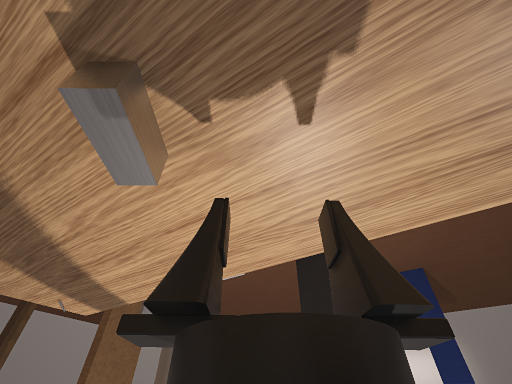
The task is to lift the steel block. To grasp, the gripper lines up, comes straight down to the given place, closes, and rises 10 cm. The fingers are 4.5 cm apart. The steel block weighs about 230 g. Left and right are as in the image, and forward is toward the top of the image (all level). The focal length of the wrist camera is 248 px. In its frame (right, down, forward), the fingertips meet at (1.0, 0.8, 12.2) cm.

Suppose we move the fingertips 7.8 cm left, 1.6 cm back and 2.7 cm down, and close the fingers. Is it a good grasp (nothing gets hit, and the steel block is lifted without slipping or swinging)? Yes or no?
No

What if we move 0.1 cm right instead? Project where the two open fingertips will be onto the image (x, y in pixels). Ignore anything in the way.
(232, 208) and (323, 209)

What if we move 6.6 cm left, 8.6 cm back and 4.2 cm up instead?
(132, 341) and (202, 342)

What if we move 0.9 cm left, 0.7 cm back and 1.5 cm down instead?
(216, 194) and (297, 196)

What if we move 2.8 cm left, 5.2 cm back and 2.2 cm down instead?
(199, 228) and (262, 229)
